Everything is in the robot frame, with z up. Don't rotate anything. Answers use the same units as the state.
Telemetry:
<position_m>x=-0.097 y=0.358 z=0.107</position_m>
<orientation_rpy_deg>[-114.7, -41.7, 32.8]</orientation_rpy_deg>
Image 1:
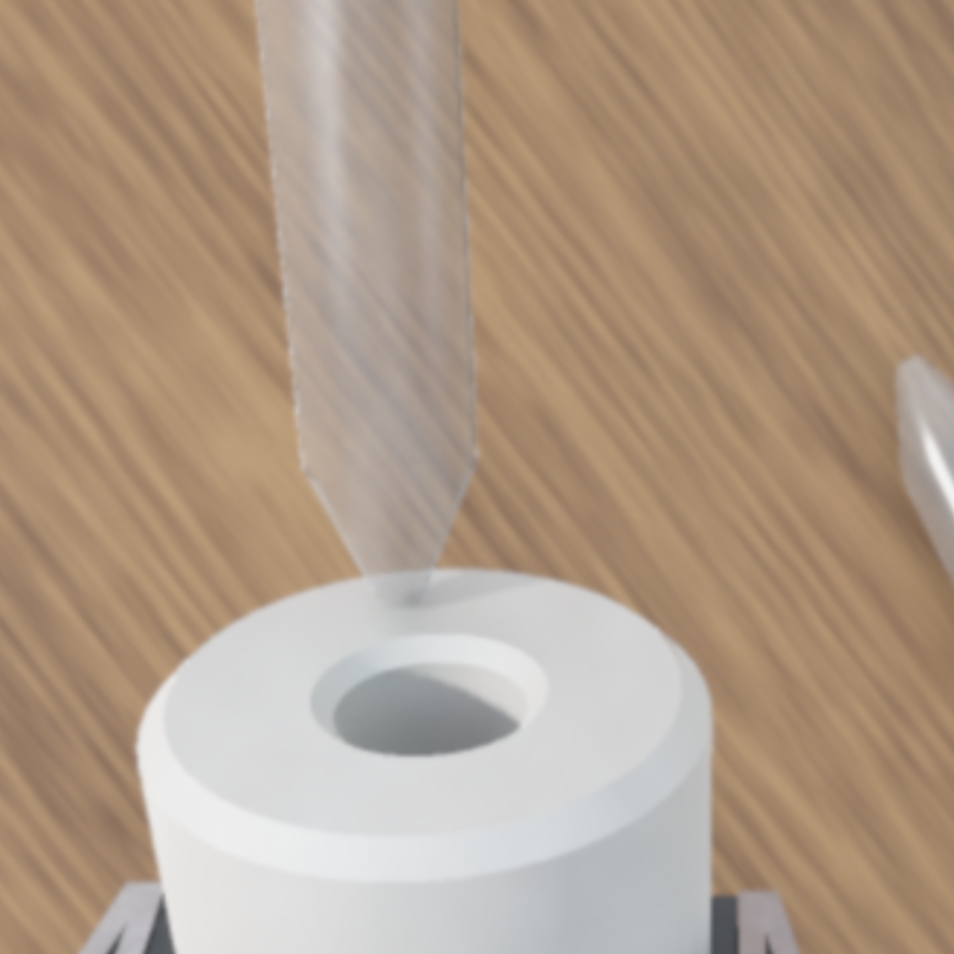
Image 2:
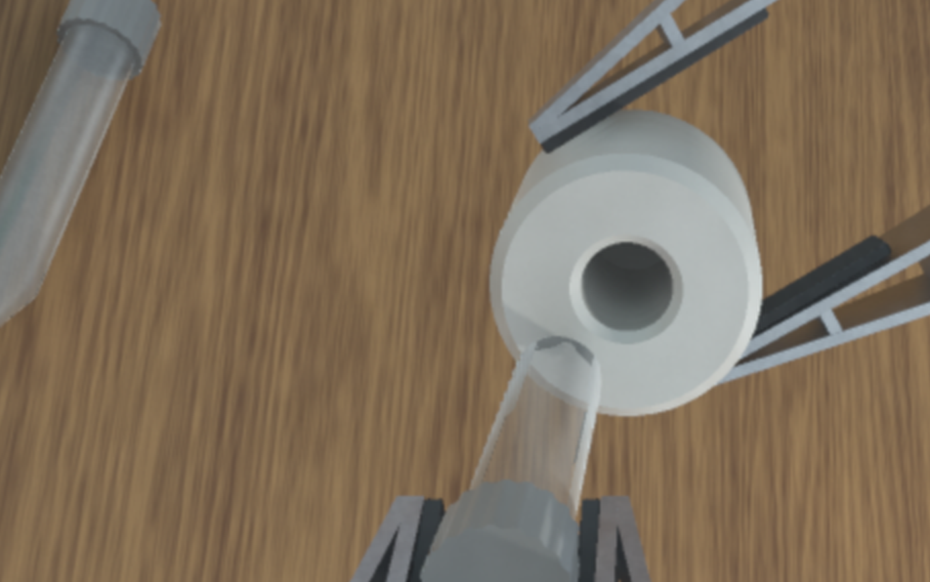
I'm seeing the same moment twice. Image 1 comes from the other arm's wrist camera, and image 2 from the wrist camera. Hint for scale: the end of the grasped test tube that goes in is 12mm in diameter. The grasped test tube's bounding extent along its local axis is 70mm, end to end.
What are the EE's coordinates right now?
x=-0.097 y=0.358 z=0.107
